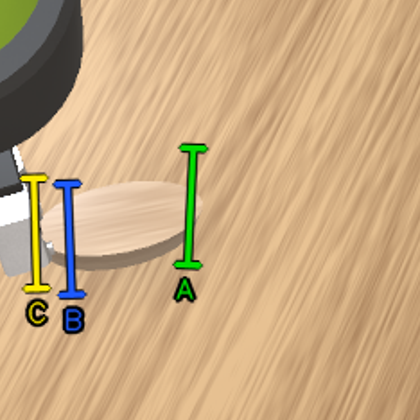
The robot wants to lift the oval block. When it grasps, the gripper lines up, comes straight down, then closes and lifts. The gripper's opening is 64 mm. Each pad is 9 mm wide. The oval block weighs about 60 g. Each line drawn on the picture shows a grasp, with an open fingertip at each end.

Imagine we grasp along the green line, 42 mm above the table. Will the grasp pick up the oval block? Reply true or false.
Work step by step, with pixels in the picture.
Open fingertips: (187, 265) and (193, 148)
Way in: clear.
Between the pads: nothing. They close 5 mm short of it.
Answer: false
